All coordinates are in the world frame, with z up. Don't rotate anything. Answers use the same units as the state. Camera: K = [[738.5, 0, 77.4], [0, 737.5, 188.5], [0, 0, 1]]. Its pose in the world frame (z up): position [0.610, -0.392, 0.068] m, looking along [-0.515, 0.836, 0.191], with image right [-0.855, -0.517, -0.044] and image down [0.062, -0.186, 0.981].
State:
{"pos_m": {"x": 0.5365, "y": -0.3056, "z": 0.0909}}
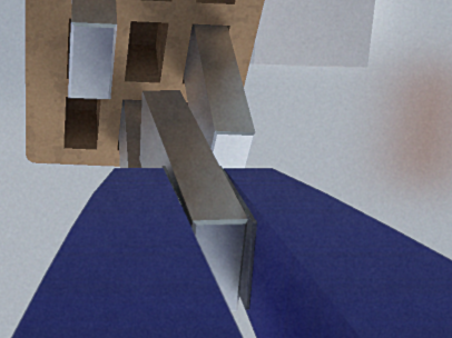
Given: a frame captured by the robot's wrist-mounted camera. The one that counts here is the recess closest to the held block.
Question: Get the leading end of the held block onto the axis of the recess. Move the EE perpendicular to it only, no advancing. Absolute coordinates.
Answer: {"x": 0.5379, "y": -0.3054, "z": 0.0900}
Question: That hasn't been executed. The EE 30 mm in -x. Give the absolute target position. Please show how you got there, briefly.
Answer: Now at {"x": 0.5365, "y": -0.3056, "z": 0.0909}
Move by {"x": -0.0300, "y": 0.0000, "z": 0.0000}
x: 0.5365 - 0.0300 = 0.5065
y: -0.3056 + 0.0000 = -0.3056
z: 0.0909 + 0.0000 = 0.0909
Answer: {"x": 0.5065, "y": -0.3056, "z": 0.0909}
